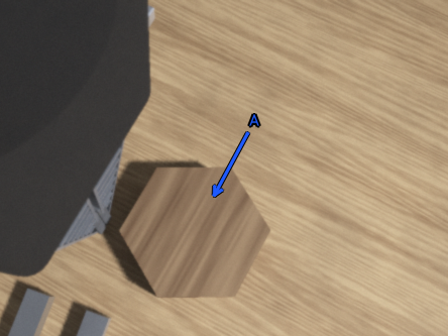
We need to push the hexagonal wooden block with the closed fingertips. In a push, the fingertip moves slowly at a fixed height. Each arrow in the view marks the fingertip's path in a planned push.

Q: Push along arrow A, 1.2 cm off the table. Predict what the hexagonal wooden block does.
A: It slides along with almost no turn.
